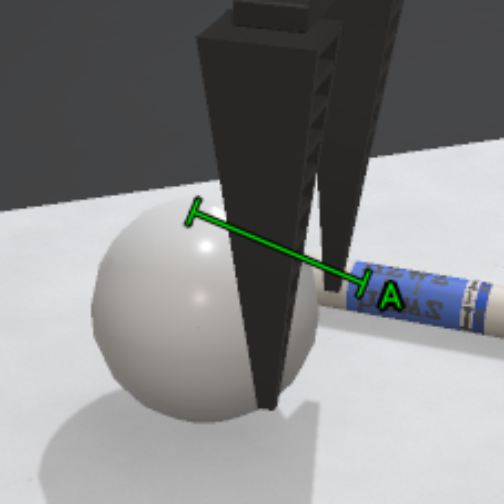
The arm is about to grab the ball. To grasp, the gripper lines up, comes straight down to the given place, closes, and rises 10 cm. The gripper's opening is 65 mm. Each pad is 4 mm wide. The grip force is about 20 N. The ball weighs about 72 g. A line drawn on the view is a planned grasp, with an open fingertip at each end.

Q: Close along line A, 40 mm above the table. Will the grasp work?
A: No
